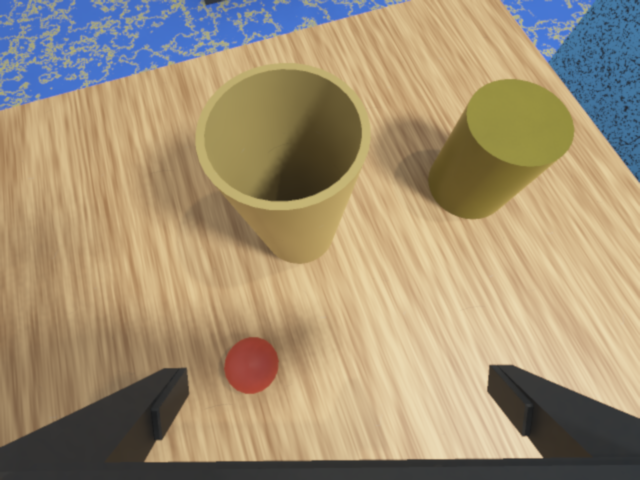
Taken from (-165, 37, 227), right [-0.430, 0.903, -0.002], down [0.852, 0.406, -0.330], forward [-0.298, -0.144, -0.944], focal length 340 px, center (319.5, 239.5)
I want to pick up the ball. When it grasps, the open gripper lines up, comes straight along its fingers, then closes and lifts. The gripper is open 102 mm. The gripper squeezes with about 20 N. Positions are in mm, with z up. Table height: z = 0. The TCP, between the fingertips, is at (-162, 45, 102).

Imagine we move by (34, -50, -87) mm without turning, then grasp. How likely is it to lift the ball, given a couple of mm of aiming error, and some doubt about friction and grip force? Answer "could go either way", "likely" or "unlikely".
unlikely

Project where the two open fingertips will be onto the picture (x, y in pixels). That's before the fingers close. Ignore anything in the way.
(138, 389) and (315, 387)

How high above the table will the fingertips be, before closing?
15 mm

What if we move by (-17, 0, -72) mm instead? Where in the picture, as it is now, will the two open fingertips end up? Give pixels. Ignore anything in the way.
(253, 342) and (436, 340)

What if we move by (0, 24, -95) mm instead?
(280, 389) and (452, 387)

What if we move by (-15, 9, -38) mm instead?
(253, 352) and (476, 350)

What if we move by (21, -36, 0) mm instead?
(63, 391) and (365, 388)

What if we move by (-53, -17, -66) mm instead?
(255, 270) and (431, 268)

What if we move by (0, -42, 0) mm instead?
(89, 326) and (373, 323)

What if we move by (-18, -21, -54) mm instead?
(210, 321) and (408, 319)

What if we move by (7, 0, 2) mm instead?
(174, 402) and (485, 399)
